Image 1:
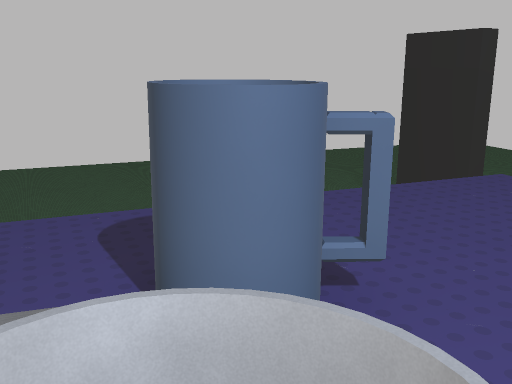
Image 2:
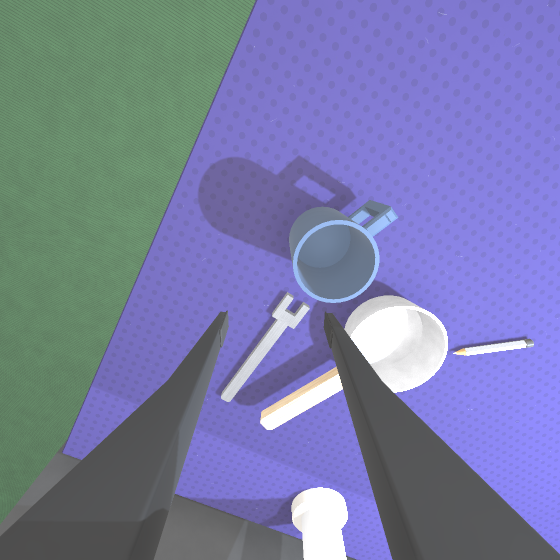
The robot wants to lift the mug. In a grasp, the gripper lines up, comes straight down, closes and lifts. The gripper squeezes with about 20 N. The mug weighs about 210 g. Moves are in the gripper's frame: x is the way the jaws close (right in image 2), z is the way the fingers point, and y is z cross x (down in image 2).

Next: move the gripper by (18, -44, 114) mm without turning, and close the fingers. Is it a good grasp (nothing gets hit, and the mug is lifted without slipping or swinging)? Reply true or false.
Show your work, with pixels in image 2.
Open fingertips: (267, 212) and (329, 213)
Their height above the table: 70 mm
Way in: a finger hits the mug at (334, 220).
Answer: false
